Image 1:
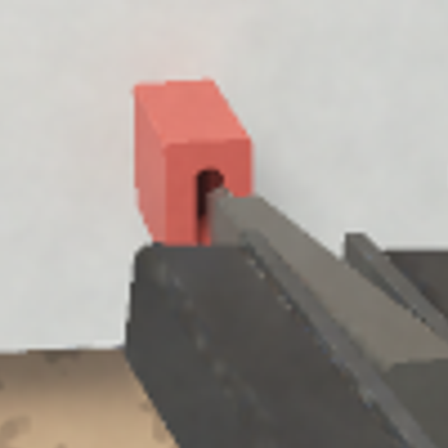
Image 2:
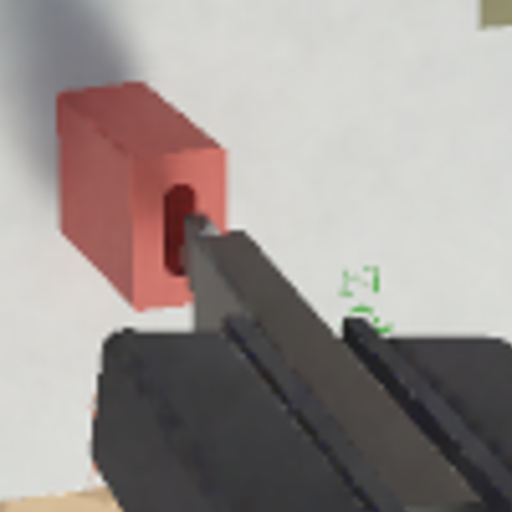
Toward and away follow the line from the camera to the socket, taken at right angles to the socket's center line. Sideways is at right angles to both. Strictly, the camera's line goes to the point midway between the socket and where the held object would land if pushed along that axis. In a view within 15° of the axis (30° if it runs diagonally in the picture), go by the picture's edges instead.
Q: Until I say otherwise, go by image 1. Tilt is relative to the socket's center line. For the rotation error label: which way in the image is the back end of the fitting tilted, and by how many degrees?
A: Right, 6.4°

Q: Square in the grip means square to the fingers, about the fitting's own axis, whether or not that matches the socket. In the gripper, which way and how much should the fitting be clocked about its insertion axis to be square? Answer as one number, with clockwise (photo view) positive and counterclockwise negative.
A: 6.8°

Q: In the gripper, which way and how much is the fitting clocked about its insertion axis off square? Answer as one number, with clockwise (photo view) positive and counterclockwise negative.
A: -6.8°
